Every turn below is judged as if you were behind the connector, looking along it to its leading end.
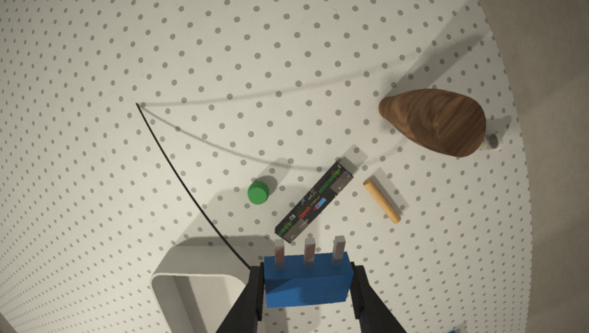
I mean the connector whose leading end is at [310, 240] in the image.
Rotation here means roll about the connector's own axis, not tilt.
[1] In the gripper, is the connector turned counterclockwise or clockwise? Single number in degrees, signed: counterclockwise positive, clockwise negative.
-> -5
